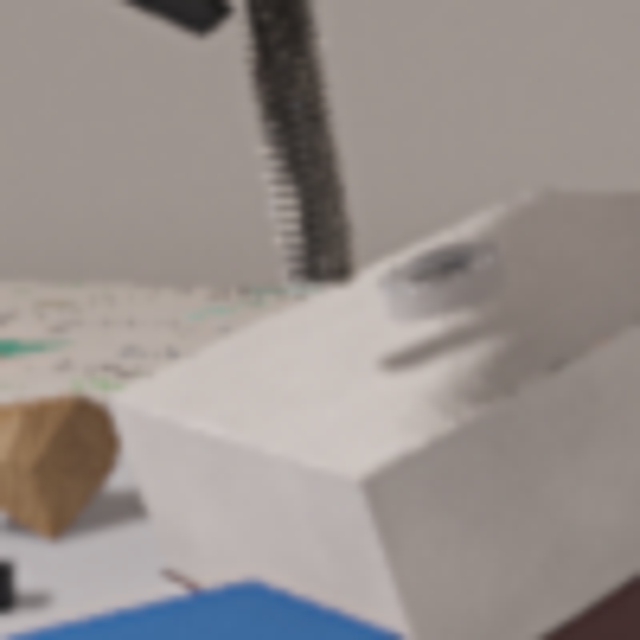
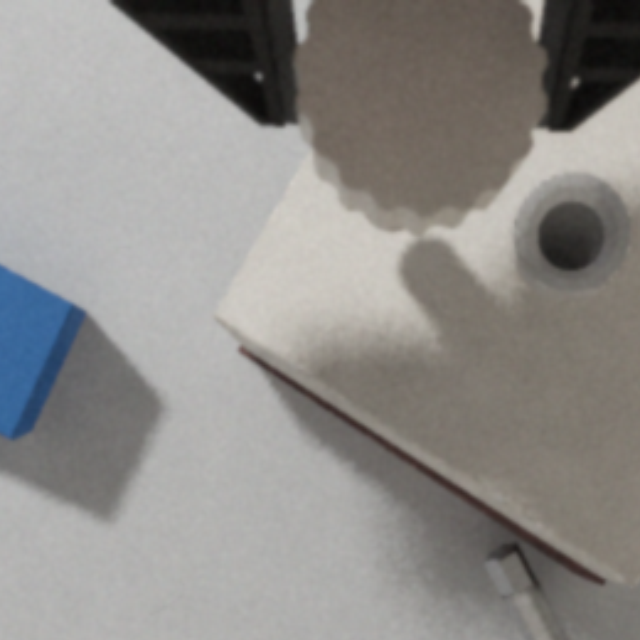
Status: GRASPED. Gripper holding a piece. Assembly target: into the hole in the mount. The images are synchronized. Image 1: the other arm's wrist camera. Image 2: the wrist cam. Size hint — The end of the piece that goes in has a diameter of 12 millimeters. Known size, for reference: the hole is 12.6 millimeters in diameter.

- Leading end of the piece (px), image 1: (322, 282)
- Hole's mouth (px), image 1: (438, 263)
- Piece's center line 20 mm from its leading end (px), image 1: (300, 152)
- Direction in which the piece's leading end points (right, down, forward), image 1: [0.16, 0.97, 0.17]
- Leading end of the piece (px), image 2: (391, 196)
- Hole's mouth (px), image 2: (572, 232)
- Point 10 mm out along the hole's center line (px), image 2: (582, 214)
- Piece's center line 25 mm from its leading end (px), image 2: (402, 156)
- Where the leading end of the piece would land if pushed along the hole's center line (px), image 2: (393, 216)
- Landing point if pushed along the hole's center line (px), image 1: (343, 344)
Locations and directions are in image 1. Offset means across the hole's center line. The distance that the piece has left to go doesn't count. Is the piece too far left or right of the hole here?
left
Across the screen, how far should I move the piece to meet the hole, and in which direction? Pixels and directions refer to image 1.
18.3 mm to the right
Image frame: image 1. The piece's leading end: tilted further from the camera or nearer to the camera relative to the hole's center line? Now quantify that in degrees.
2 deg nearer
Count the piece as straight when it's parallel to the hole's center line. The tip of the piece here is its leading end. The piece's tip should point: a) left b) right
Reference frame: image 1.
b
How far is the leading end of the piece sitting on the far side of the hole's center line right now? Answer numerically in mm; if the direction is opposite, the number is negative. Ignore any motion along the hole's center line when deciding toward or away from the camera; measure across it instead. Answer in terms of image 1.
-27.7
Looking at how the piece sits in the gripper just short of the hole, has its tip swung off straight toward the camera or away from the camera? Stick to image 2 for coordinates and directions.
Its tip has swung 5° away from the camera.
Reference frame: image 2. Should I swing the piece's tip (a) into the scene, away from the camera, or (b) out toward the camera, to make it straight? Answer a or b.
b
